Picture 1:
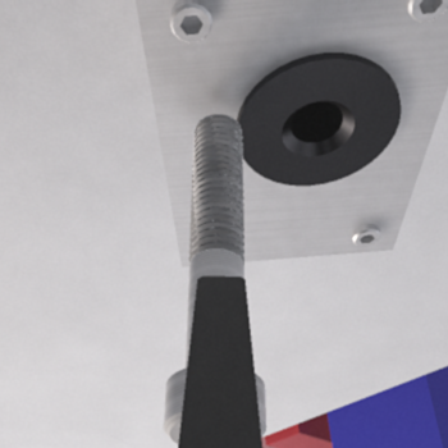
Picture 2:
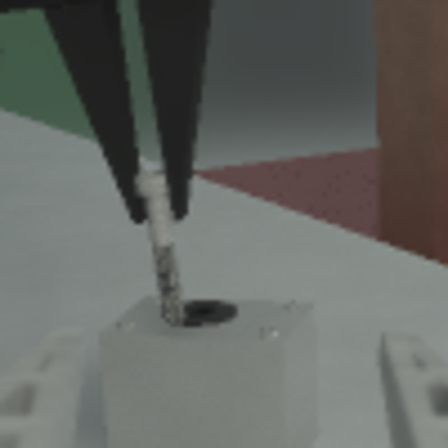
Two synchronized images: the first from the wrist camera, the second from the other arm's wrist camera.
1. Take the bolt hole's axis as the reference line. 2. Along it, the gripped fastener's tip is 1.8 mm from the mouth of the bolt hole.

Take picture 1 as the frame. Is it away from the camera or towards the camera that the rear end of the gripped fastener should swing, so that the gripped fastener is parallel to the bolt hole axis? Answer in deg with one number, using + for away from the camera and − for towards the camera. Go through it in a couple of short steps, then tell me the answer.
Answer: Tip at [218, 132]
20 mm back along its center line: [216, 260]
If it were straight, that would be at [229, 267]
The difference has a component of 8.3 px towards the camera
At about 5.47 px/mm, that's 8.3 / 5.47 = 1.5 mm
Its rear end leans asin(1.5 / 20) = 4° that way, so its tip points away from the camera
=> 4

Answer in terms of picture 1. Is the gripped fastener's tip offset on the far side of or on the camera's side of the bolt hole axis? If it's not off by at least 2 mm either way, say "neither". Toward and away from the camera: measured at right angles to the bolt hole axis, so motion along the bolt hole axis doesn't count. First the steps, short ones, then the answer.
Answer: Picture 1: tip at [218, 132], bolt hole at [317, 129]
Picture 2: tip at [174, 317], bolt hole at [199, 311]
Let g be the gap along the axis, d the offset away from picture 1's camera, and s the offset to the right in picture 1
s ≈ -12.2 mm
In picture 1 it looks -2.7 mm out along the axis: 0.71 g + 0.7 d + 0.07 s = -2.7
In picture 2 it looks -1.5 mm out along the axis: 0.96 g - 0.06 d + 0.28 s = -1.5
Solving: g = 1.7 mm, d = -4.4 mm
=> camera's side

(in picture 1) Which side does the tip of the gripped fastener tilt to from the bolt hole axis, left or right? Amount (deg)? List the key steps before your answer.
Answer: Tip at [218, 132]
20 mm back along its center line: [216, 260]
If it were straight, that would be at [229, 267]
The difference has a component of 10.9 px left
At about 9.32 px/mm, that's 10.9 / 9.32 = 1.2 mm
Its rear end leans asin(1.2 / 20) = 3° that way, so its tip points right
=> 3° right

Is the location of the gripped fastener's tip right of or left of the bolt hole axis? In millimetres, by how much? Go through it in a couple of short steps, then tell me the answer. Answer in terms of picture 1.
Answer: Tip at [218, 132], bolt hole at [317, 129]
Gap along the axis ≈ 1.8 mm
Pushed straight in, it lands at [217, 121]
Its miss has a component of 98.6 px left
Scale that way ≈ 8.05 px/mm
Offset = 98.6 / 8.05 = 12.2 mm
=> 12.2 mm left

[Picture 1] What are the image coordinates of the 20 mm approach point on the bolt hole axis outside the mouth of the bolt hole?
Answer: [342, 259]

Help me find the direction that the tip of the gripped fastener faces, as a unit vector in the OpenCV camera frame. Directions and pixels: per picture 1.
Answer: [0.01, -0.86, 0.51]

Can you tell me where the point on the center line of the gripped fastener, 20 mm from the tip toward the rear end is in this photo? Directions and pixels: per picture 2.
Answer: [163, 246]

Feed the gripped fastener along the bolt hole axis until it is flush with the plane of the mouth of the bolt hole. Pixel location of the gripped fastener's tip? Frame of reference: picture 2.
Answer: [174, 324]
